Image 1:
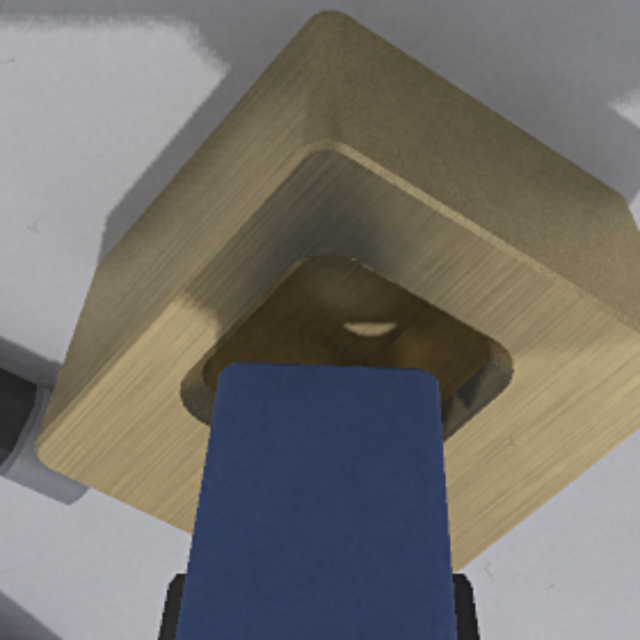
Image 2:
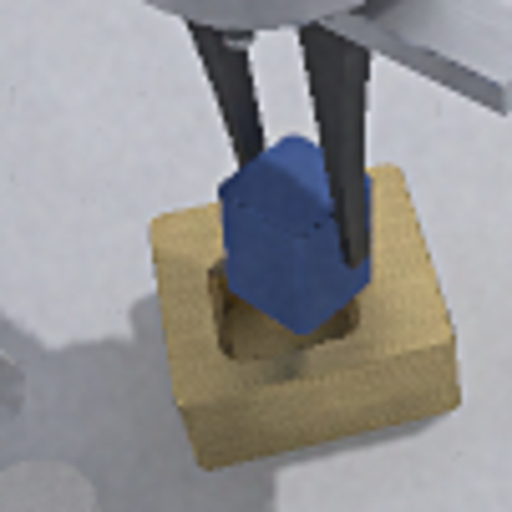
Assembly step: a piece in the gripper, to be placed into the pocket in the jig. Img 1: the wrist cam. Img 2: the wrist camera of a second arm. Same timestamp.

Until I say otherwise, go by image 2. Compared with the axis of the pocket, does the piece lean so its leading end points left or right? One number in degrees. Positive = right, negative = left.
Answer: -6
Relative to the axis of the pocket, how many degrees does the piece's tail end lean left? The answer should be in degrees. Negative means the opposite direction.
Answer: -6
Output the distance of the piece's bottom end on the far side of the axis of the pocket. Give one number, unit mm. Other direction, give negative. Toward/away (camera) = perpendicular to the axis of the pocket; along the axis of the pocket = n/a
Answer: 1.1
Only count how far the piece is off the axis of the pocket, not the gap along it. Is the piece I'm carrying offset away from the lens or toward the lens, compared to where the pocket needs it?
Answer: It's offset away from the lens.
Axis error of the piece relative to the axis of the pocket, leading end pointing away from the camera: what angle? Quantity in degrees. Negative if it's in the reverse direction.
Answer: -2
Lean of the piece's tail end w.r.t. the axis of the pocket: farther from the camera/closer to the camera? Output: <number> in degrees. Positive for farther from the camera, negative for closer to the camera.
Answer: 2
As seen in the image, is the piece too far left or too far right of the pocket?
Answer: Too far right
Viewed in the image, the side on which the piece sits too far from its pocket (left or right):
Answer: Right
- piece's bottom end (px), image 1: [329, 425]
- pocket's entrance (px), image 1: [345, 382]
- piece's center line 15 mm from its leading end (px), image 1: [320, 622]
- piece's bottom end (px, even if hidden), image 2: [300, 282]
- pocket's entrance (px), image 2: [282, 296]
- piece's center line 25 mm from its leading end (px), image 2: [296, 190]
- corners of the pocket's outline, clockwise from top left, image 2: [214, 265], [329, 238], [353, 328], [231, 357]
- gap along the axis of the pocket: 1.6 mm
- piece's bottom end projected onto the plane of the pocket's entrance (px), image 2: [301, 287]
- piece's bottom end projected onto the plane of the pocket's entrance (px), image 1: [329, 409]
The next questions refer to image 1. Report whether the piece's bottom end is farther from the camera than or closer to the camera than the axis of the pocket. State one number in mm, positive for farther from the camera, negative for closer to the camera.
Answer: 4.0
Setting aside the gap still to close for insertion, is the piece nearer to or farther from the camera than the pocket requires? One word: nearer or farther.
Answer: farther
